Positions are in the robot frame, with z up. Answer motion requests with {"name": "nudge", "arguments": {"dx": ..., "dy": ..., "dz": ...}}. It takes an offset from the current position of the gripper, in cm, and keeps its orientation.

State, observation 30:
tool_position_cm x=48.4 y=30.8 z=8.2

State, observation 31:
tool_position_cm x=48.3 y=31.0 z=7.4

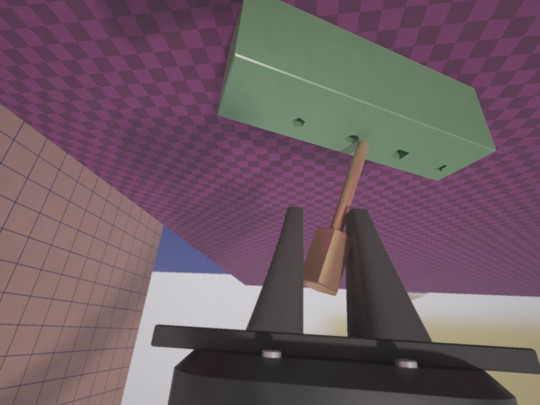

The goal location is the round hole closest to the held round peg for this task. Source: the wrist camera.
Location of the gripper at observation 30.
x=48.4 y=30.8 z=8.2

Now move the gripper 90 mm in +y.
{"name": "nudge", "arguments": {"dx": 0.0, "dy": 9.0, "dz": 0.0}}

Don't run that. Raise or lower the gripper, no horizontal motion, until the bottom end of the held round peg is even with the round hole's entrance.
{"name": "nudge", "arguments": {"dx": 0.0, "dy": 0.0, "dz": -0.2}}
